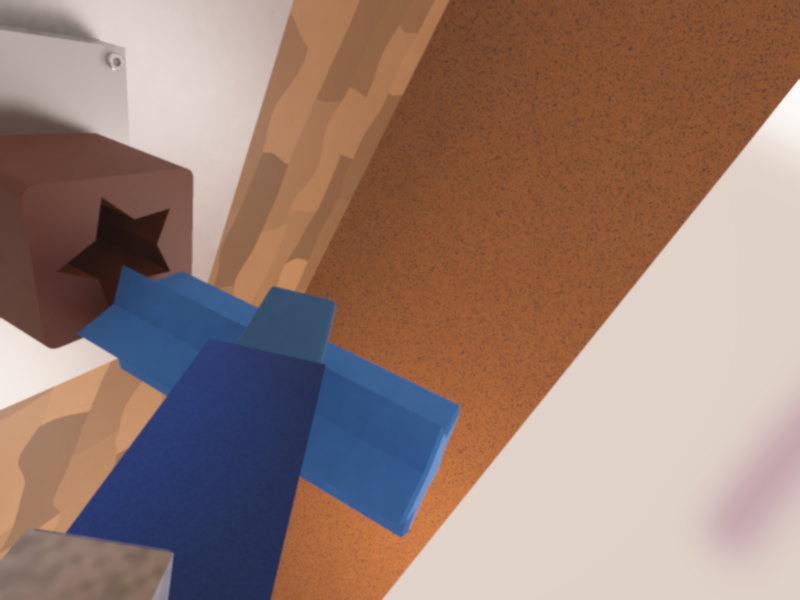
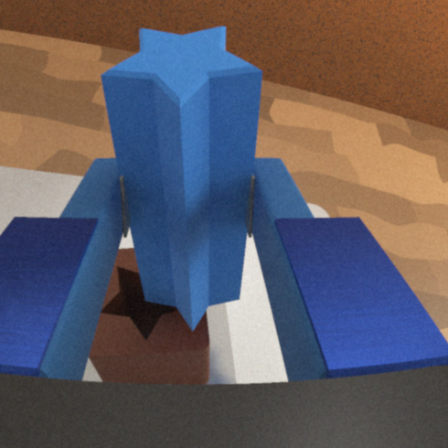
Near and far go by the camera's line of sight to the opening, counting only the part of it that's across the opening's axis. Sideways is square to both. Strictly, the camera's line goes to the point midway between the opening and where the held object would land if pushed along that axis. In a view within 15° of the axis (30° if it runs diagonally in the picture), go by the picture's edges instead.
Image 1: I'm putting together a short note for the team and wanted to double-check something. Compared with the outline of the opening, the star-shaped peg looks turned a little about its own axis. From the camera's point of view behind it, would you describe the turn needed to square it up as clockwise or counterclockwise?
Counterclockwise
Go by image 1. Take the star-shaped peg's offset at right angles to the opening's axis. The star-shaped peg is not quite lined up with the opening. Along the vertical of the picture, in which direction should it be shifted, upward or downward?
Upward
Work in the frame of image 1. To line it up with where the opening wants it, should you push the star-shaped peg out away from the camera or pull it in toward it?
Pull in
